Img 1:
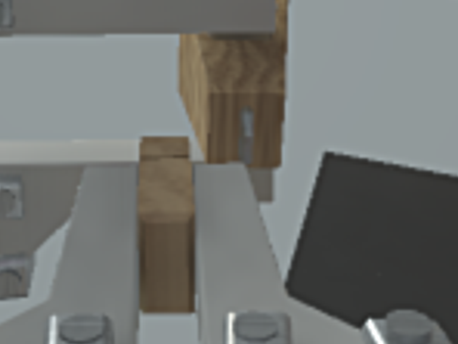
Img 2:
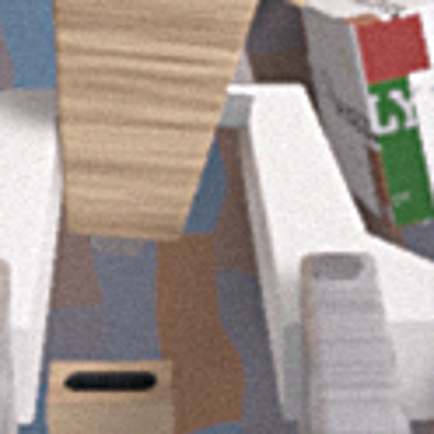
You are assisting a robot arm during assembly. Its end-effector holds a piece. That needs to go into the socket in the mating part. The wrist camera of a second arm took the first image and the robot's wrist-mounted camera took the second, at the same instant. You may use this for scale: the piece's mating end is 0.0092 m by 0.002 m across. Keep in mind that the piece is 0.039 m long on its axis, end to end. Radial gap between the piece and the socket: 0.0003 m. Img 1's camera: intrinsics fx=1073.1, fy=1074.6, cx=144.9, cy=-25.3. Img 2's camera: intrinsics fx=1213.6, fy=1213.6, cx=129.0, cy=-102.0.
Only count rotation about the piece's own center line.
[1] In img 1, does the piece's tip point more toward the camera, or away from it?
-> Toward
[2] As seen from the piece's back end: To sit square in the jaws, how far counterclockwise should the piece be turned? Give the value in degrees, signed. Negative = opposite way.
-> -2
